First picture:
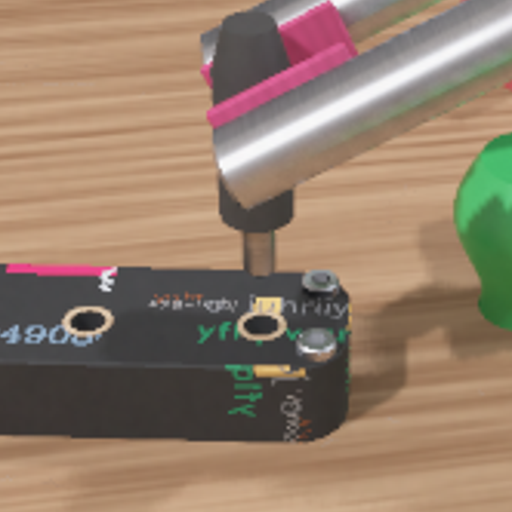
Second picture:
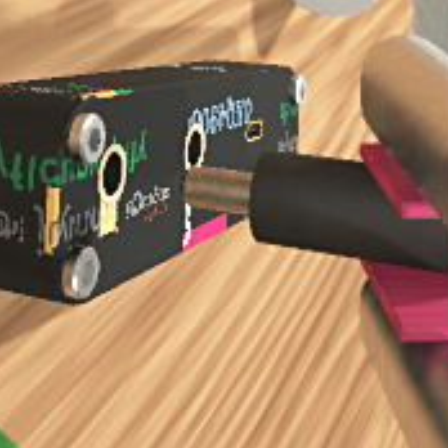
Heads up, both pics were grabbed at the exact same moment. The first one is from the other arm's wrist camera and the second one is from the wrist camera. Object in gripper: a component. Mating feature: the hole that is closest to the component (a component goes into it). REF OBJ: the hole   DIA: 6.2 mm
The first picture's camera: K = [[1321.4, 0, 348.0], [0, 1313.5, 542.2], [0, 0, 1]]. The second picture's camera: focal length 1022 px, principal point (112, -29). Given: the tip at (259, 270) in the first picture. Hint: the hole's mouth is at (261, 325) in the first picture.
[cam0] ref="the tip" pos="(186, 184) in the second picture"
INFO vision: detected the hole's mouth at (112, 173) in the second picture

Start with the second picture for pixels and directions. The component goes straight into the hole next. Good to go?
Yes. It's lined up and straight, so slide it straight in.
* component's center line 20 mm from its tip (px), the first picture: (255, 161)
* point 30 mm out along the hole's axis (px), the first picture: (254, 169)
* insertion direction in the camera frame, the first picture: [-0.01, 0.69, 0.72]
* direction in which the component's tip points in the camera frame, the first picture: [-0.01, 0.69, 0.72]
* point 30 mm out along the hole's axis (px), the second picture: (322, 204)
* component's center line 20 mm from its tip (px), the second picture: (332, 205)
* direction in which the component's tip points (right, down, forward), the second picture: [-0.89, -0.04, 0.46]
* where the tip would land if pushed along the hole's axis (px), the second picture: (112, 174)
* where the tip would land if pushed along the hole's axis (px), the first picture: (262, 325)
